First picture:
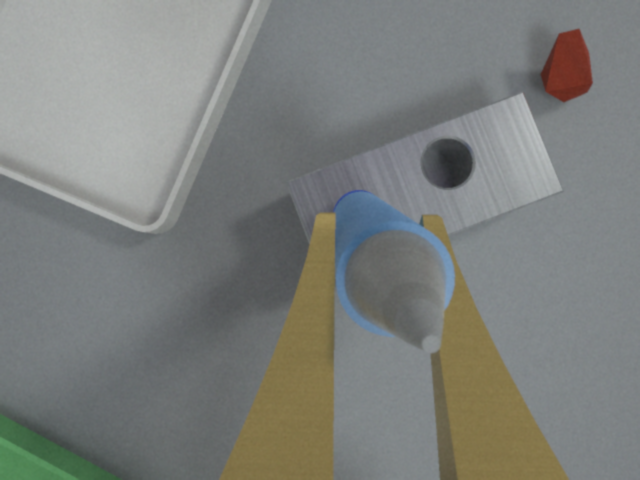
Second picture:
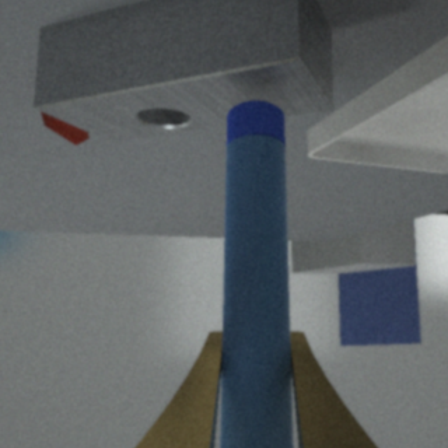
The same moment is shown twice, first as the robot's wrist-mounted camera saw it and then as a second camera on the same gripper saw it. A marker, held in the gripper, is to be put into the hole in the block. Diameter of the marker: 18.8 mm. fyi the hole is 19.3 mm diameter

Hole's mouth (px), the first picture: (448, 162)
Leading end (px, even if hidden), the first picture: (358, 215)
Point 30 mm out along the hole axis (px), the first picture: (471, 143)
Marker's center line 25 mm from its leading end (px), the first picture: (363, 223)
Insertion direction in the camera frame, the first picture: [0.02, 0.04, 1.00]
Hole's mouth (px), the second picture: (164, 119)
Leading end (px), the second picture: (255, 114)
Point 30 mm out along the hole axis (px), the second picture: (161, 198)
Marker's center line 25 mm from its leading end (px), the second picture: (256, 184)
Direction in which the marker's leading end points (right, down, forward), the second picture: [0.00, -0.93, 0.36]
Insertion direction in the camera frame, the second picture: [0.00, -0.98, 0.17]
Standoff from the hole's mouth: 6.6 mm
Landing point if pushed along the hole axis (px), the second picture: (255, 95)
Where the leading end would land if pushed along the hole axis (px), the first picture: (357, 217)
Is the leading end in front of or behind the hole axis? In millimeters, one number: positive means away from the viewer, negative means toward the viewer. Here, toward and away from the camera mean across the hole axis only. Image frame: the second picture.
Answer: -24.9
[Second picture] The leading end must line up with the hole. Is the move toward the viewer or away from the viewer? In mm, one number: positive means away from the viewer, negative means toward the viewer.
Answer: 24.9
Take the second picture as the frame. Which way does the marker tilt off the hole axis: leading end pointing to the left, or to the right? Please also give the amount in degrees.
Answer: 1° right
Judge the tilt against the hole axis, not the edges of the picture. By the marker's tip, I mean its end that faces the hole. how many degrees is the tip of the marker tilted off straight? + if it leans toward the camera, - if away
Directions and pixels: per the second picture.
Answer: -11°
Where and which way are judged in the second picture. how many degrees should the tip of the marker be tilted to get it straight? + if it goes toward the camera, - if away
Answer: +11°
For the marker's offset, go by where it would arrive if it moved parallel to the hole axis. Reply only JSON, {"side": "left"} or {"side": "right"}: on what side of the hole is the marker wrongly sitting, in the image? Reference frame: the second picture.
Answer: {"side": "right"}
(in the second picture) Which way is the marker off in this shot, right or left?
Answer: It's off to the right.
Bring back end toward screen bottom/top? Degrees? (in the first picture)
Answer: Toward screen top, 11°
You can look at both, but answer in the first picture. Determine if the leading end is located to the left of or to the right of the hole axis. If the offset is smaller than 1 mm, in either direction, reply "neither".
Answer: Left
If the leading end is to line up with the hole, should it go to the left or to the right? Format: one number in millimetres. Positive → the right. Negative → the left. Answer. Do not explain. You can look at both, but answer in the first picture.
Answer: 34.6
